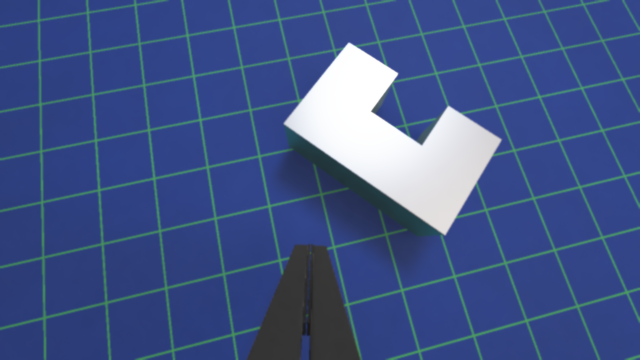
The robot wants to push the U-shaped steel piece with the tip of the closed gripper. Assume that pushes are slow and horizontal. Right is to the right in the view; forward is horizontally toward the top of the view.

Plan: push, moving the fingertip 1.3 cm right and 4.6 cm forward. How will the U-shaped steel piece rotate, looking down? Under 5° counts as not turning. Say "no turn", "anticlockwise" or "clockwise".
clockwise

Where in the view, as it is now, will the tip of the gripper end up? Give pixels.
(341, 138)

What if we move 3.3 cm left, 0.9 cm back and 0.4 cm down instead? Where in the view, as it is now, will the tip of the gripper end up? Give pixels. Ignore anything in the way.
(225, 272)
